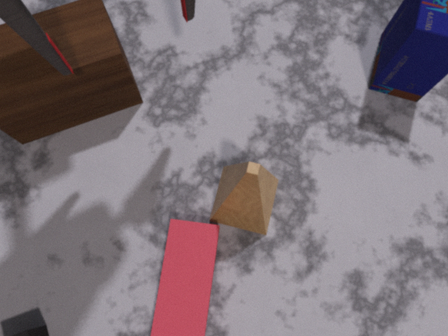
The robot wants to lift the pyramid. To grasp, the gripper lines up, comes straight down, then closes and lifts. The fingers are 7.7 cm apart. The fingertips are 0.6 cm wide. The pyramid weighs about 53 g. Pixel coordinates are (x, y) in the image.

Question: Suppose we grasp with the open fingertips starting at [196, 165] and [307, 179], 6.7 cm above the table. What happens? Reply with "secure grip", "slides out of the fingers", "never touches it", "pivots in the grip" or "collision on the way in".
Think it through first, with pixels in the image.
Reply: Way in: clear.
The fingers overlap it by 2.7 cm from their tips.
Width at the pads: 1.9 cm
Once gripped, the pads press on it about 15° from head-on.
Weight: about 53 g
Center of mass: [246, 192], 0.5 cm horizontally from the middle of where it's gripped
The pads can hold that.
Answer: secure grip
